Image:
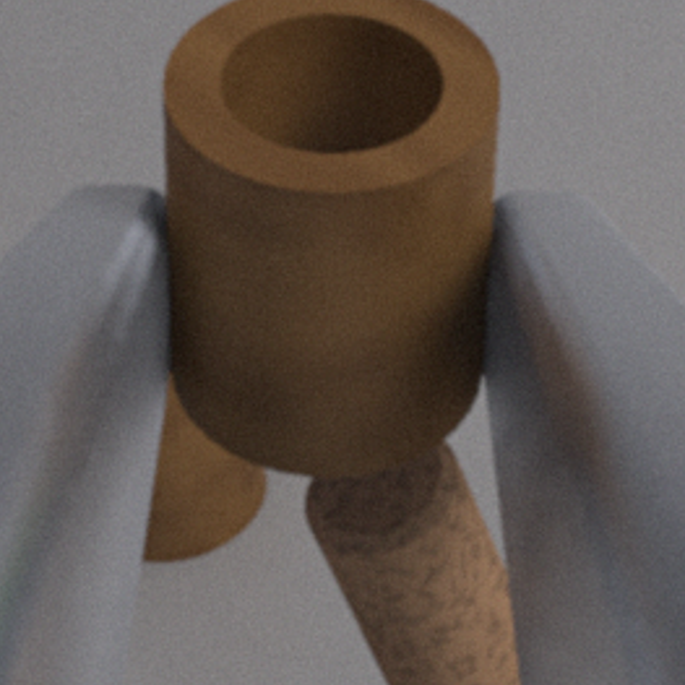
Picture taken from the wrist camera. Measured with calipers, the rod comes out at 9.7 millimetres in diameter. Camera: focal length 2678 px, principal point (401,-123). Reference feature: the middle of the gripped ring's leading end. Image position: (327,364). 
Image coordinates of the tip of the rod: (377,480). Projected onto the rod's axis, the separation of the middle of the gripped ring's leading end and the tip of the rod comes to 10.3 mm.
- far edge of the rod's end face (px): (356,435)
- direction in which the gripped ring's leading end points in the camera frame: [-0.03, 0.83, 0.56]
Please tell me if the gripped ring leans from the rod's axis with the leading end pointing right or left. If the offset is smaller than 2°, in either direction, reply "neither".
left
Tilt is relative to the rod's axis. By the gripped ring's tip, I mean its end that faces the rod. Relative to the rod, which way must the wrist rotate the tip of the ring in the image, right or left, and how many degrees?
Right, 18.3 degrees
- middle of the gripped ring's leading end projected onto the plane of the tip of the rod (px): (380,478)
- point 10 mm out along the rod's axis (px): (325,369)
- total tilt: 18.7°
